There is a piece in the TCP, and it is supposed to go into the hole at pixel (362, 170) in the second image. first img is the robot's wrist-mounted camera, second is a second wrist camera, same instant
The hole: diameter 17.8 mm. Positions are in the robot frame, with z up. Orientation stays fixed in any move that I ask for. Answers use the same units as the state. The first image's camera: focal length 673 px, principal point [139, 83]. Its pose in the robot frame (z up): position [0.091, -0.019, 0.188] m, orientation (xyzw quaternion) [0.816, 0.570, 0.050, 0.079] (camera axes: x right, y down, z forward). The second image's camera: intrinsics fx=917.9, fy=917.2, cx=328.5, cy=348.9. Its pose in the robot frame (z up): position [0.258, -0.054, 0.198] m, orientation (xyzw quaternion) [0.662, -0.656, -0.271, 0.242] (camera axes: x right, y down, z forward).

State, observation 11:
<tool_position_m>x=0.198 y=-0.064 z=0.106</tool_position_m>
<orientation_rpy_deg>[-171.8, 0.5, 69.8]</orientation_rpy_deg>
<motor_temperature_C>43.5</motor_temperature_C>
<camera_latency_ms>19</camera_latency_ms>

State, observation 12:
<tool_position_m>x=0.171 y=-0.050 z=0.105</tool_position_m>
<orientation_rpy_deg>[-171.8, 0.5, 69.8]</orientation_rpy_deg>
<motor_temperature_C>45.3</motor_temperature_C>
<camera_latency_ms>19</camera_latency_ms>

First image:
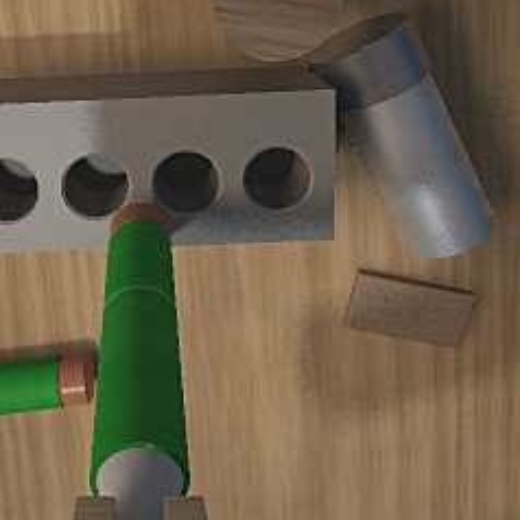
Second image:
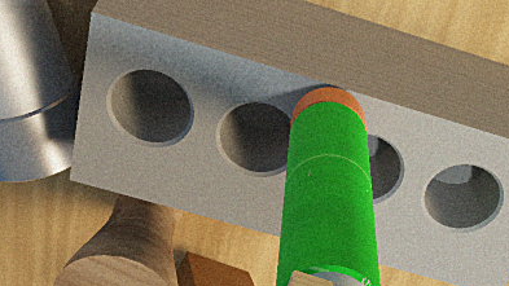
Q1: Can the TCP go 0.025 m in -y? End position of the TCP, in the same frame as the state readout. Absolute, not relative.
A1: x=0.171 y=-0.075 z=0.105
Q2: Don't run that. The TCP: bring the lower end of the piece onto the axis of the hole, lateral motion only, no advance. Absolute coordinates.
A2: x=0.157 y=-0.058 z=0.105
